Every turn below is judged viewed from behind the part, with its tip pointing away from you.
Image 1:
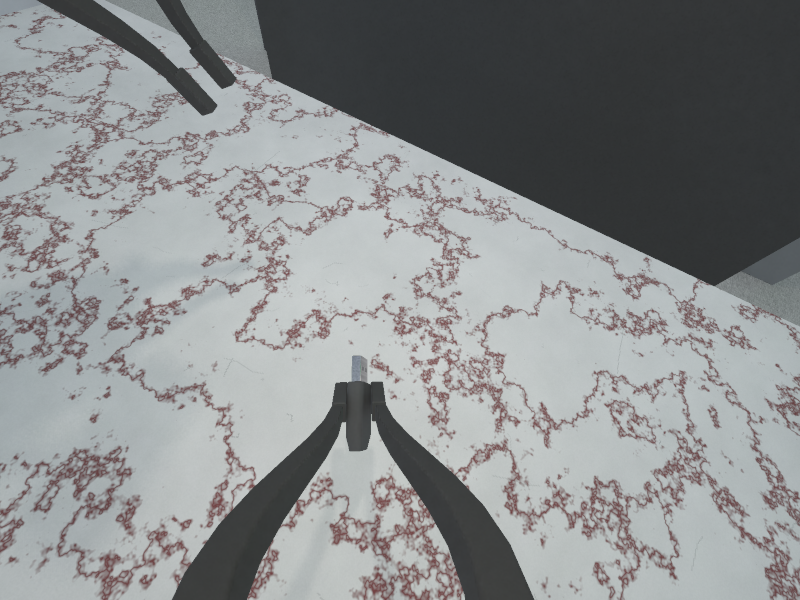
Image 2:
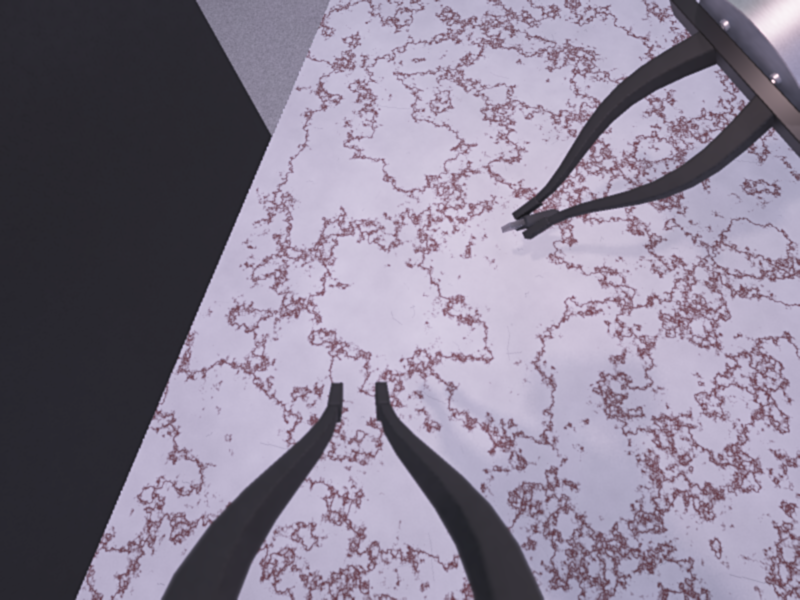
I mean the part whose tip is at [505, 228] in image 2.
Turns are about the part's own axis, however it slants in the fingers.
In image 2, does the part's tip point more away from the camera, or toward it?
toward
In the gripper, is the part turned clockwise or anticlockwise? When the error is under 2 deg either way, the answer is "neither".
anticlockwise
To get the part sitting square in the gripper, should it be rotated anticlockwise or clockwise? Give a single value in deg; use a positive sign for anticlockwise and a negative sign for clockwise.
-17
